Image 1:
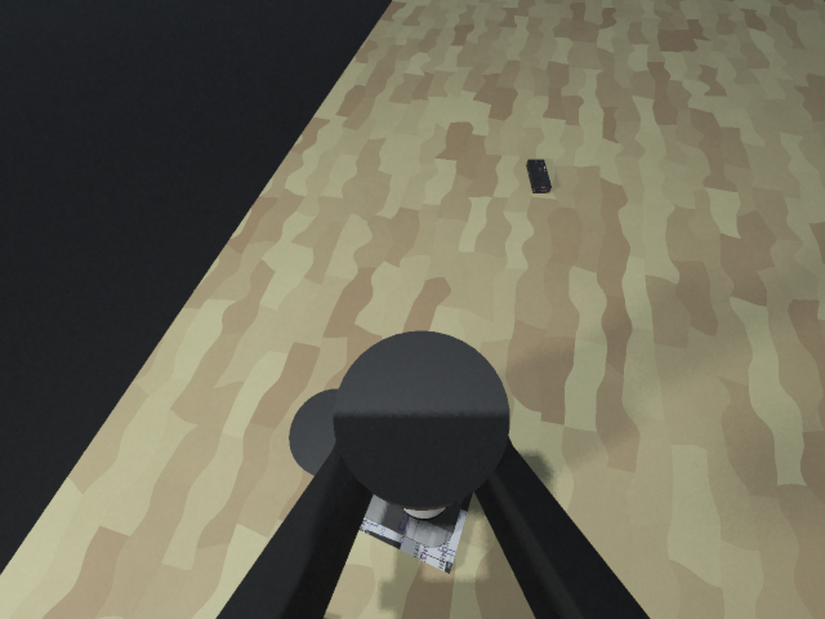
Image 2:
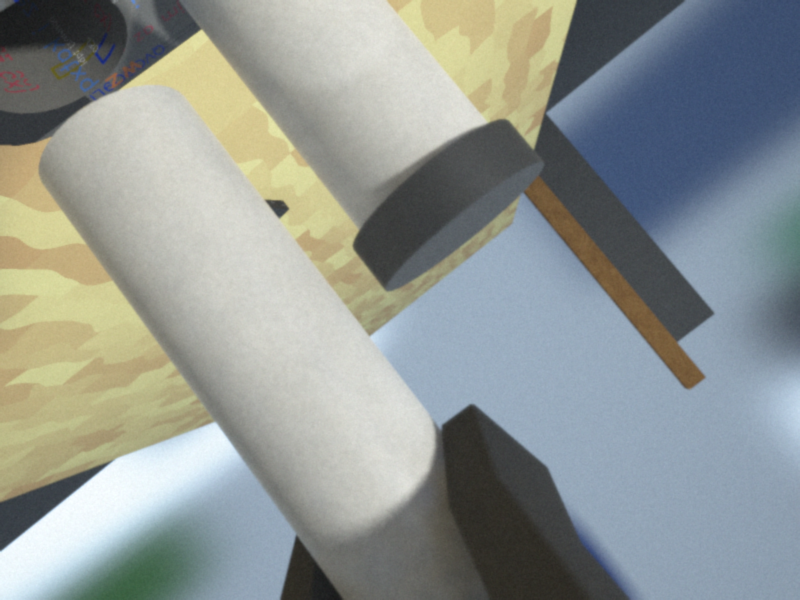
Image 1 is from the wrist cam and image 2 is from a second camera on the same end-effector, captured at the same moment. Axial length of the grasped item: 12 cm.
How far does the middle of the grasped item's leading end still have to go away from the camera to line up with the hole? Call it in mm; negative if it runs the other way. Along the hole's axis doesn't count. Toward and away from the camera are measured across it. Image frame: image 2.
0.0
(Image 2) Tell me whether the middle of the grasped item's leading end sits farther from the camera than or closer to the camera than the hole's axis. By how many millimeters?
0.0 mm
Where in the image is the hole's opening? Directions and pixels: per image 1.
(423, 489)
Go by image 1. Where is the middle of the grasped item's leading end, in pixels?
(423, 485)
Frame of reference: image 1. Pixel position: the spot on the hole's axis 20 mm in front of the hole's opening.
(423, 484)
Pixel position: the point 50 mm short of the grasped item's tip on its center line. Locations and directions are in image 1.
(423, 467)
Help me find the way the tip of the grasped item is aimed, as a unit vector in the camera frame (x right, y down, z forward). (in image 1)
[0.03, 0.52, 0.85]
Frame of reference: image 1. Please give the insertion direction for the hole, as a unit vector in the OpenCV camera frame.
[0.03, 0.52, 0.85]
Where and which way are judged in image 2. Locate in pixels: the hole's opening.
(52, 55)
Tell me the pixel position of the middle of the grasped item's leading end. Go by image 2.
(115, 139)
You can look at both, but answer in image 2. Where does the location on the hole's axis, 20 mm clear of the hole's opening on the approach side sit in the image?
(119, 145)
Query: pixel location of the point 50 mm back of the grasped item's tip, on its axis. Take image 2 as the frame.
(295, 380)
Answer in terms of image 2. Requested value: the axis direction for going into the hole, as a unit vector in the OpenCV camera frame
[-0.61, -0.78, 0.11]
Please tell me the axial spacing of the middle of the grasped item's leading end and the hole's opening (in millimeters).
18.8 mm
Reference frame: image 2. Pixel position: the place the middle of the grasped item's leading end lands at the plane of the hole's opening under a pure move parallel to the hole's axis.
(52, 55)
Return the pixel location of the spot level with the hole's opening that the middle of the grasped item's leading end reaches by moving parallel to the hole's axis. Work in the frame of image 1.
(423, 489)
